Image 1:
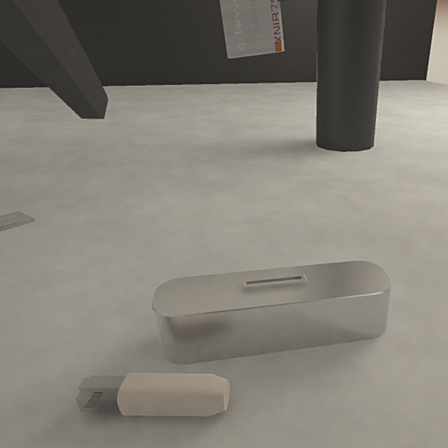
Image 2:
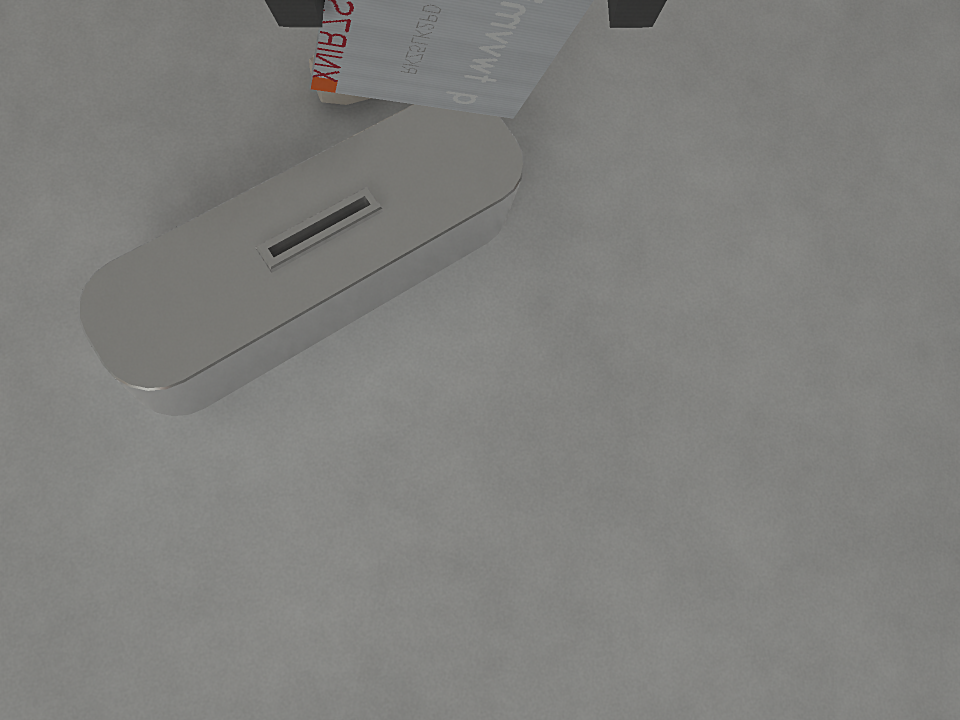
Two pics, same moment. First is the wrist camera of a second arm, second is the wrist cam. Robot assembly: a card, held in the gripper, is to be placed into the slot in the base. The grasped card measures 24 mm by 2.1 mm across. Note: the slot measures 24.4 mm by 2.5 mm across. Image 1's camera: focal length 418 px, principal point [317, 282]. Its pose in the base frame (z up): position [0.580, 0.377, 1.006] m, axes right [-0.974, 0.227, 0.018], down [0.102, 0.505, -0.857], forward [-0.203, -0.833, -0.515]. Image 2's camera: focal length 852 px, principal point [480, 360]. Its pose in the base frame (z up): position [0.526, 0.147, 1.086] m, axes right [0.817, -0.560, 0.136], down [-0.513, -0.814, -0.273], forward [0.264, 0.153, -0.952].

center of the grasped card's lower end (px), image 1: [255, 54]
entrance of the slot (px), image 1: [274, 280]
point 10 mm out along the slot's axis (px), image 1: [273, 260]
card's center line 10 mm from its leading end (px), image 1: [252, 25]
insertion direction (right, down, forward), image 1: [-0.02, 0.86, 0.52]
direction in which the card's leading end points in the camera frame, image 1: [0.07, 0.92, 0.40]
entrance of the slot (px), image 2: [320, 226]
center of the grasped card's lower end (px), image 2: [415, 96]
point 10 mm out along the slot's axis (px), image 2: [318, 205]
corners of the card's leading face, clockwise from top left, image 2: [311, 73], [513, 103], [512, 119], [310, 90]
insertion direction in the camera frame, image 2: [-0.14, 0.27, 0.95]
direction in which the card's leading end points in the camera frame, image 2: [-0.27, 0.18, 0.95]
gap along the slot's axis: 85.9 mm
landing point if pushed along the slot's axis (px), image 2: [389, 325]
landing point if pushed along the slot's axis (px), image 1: [265, 252]

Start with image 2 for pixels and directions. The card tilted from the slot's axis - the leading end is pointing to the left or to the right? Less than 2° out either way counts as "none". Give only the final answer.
left

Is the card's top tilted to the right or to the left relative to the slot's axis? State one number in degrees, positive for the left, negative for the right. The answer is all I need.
-7

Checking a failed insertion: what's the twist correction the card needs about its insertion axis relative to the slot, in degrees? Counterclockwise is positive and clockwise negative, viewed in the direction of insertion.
34°

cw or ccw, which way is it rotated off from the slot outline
cw

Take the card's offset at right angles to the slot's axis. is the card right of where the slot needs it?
yes

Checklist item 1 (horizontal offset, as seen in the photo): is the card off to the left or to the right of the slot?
Right

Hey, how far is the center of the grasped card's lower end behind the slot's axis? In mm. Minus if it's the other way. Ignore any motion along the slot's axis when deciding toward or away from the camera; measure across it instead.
-22.9

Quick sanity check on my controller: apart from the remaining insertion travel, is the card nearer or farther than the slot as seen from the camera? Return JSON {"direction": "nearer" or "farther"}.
{"direction": "nearer"}

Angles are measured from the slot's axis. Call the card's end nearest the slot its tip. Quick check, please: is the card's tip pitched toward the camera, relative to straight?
No

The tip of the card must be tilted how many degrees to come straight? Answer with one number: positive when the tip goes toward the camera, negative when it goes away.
+6°

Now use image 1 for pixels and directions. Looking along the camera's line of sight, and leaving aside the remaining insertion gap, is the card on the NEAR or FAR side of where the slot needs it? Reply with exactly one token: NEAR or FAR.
FAR

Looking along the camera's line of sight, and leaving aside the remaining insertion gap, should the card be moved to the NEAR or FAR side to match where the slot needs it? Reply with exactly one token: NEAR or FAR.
NEAR
